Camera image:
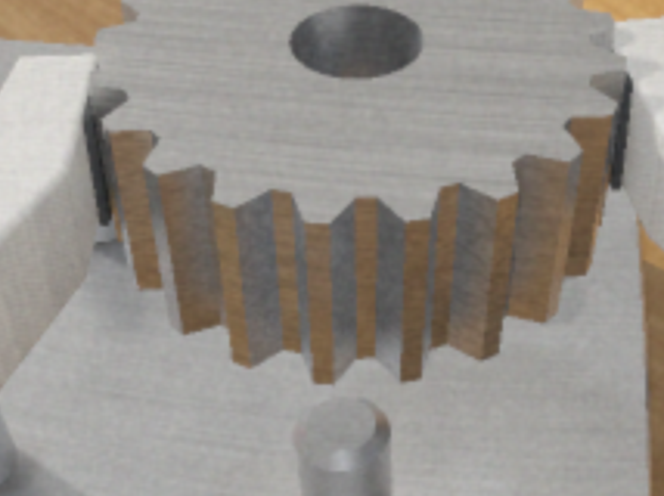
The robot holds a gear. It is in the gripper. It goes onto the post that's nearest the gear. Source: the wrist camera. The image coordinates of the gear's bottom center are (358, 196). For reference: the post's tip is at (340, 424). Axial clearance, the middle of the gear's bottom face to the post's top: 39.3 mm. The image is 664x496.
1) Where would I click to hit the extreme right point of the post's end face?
(375, 421)
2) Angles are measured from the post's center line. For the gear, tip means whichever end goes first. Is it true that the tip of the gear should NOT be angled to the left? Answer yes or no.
yes
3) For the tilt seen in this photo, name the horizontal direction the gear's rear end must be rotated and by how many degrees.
Left, 2°
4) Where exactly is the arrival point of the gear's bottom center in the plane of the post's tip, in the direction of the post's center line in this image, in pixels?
(370, 398)
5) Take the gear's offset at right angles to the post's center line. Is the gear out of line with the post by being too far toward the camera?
No
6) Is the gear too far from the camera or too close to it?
Too far from the camera, by 4.2 mm.
